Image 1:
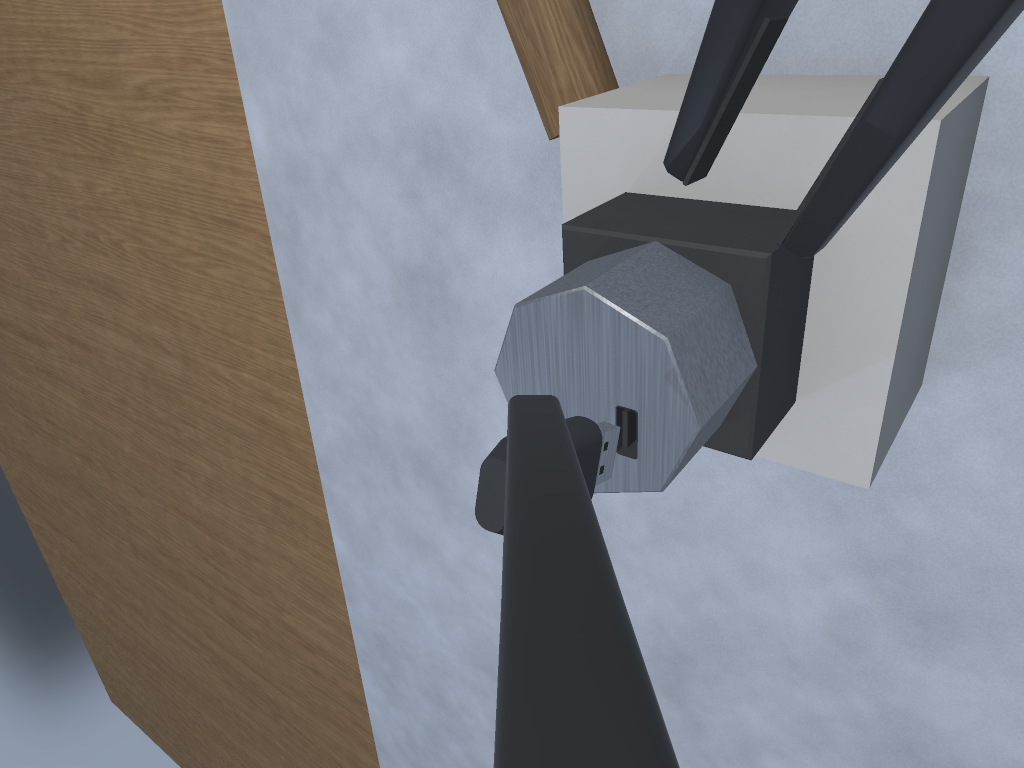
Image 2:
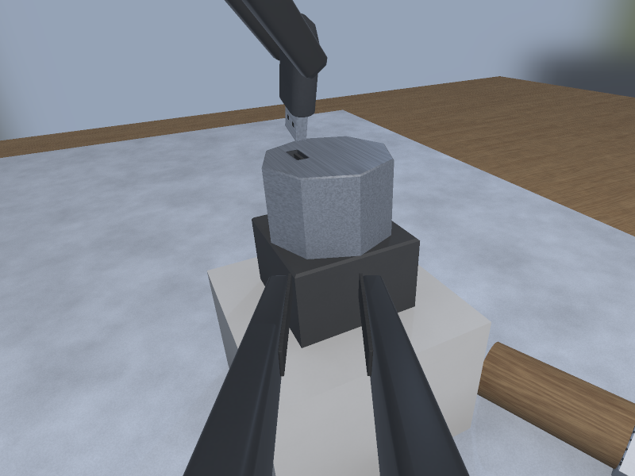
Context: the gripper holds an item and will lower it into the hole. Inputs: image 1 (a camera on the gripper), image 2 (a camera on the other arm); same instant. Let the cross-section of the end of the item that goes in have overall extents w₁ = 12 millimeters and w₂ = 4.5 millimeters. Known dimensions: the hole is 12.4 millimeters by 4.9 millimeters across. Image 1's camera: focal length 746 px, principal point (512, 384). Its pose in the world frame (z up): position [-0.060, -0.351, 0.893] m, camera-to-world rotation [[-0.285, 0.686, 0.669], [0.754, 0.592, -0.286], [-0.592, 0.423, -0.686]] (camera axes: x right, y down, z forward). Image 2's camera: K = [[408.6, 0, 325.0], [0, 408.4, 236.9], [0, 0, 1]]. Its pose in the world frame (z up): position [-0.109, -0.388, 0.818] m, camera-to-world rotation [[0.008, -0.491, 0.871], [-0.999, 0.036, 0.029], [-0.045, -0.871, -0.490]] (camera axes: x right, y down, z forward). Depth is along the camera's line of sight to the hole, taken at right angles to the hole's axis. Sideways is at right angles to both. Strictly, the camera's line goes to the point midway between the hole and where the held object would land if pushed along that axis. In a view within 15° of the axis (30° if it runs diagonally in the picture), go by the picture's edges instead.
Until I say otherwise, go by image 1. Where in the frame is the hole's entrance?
(626, 432)
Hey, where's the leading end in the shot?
(607, 449)
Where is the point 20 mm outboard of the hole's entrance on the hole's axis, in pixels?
(579, 477)
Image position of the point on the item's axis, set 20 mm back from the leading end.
(558, 469)
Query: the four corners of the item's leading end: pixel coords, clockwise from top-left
(602, 420), (621, 426), (611, 478), (594, 472)
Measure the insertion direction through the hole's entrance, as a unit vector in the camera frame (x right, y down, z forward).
[0.59, -0.42, 0.69]
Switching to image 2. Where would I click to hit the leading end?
(295, 132)
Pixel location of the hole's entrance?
(297, 154)
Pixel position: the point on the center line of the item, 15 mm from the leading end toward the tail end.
(297, 97)
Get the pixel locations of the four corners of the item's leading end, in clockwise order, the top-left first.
(284, 125), (295, 124), (306, 140), (295, 142)
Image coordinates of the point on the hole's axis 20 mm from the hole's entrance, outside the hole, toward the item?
(293, 104)
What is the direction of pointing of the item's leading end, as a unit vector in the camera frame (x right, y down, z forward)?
[-0.09, 0.68, 0.72]
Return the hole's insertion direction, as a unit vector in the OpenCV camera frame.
[0.05, 0.87, 0.49]
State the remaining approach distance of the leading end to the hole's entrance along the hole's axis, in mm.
9.2 mm
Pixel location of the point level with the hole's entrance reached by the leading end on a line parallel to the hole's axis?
(297, 155)
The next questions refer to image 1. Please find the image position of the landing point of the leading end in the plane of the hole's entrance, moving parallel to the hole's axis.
(627, 430)
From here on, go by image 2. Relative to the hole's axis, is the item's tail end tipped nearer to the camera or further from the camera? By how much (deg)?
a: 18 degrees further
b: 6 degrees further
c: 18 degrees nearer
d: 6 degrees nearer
c
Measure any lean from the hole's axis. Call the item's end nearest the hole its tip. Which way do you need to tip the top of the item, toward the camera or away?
away
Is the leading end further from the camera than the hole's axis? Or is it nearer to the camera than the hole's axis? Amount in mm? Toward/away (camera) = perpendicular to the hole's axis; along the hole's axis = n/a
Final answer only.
0.8 mm nearer
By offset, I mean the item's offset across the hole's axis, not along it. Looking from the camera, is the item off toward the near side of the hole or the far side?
Near side
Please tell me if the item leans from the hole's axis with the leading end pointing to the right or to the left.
left
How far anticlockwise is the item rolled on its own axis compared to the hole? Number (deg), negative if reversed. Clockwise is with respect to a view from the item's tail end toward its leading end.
-1
